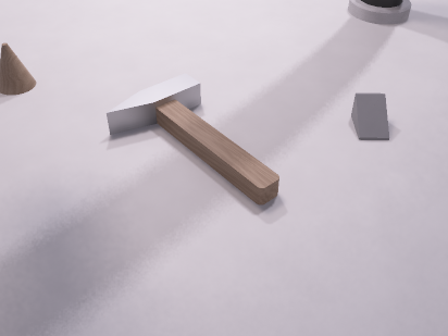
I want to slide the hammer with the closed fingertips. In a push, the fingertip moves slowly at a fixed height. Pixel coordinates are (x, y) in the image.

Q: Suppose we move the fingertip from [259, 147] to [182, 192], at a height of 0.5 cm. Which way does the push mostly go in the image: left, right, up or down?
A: left

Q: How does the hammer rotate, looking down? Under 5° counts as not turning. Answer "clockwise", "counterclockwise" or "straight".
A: clockwise
